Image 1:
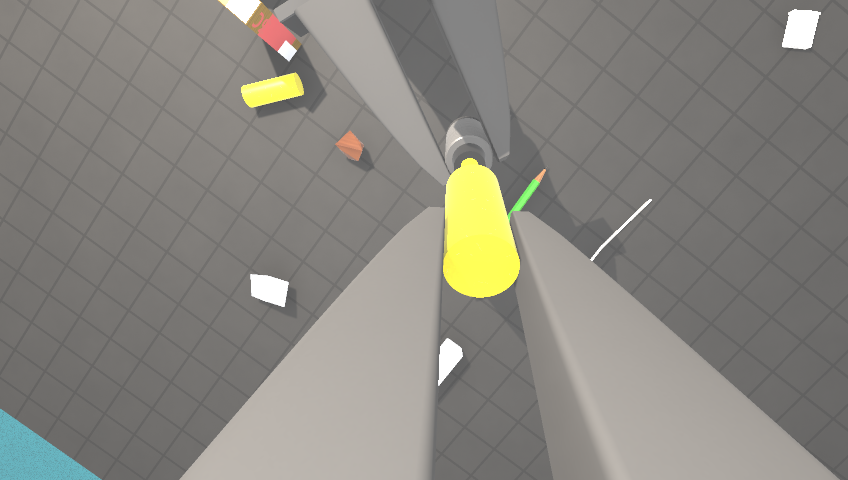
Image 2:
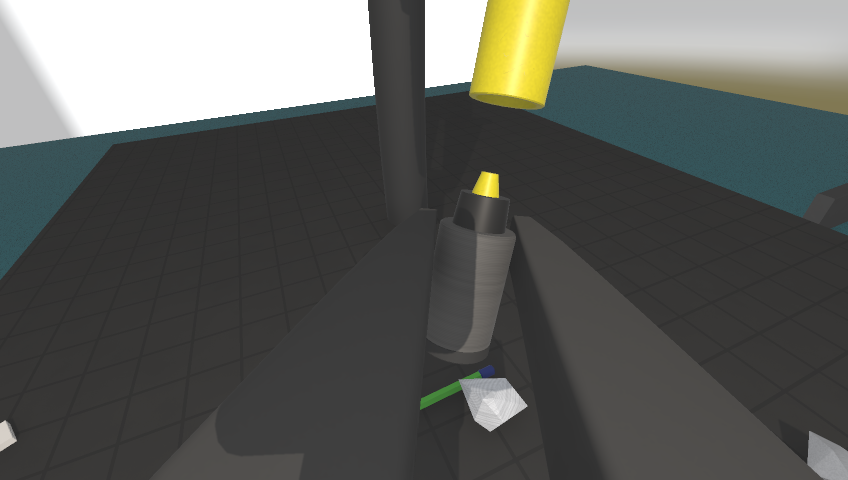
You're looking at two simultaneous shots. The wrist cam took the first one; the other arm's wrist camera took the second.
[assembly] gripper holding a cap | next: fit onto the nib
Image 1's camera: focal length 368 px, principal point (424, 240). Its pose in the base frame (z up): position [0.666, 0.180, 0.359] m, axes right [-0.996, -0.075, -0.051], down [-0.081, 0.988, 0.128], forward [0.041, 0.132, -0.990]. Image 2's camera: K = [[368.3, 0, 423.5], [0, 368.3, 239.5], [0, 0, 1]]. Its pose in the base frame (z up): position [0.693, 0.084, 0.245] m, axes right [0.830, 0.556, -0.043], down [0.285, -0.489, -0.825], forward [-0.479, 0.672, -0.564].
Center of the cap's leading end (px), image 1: (472, 189)
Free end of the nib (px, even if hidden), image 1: (470, 171)
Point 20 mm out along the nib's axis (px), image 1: (472, 190)
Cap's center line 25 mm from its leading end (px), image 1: (475, 220)
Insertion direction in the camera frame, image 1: [0.07, -0.51, 0.86]
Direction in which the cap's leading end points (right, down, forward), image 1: [0.07, -0.51, 0.86]
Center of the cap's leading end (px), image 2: (505, 101)
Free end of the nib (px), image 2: (490, 172)
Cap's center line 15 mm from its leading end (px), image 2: (519, 39)
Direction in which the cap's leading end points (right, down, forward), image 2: [-0.18, 0.95, 0.24]
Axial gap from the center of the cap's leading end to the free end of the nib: 18.6 mm
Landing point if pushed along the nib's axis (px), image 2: (490, 172)
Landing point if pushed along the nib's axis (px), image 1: (470, 171)
